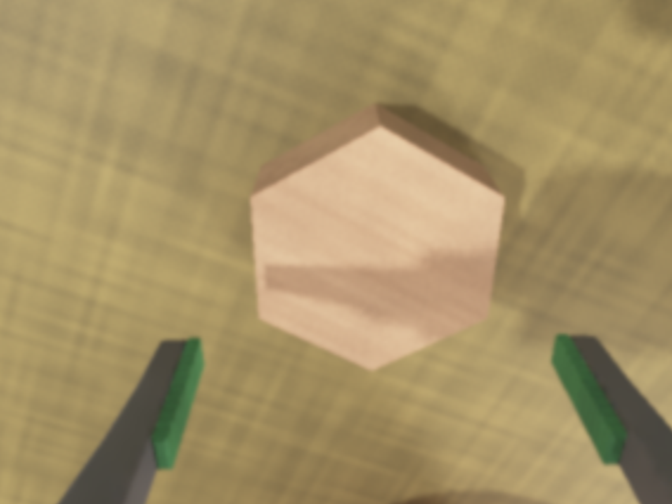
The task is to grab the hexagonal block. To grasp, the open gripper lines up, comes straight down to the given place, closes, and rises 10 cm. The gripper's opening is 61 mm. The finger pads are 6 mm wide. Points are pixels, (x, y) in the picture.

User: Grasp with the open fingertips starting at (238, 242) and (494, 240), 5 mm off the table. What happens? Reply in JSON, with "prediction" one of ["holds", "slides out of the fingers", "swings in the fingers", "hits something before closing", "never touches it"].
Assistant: {"prediction": "holds"}
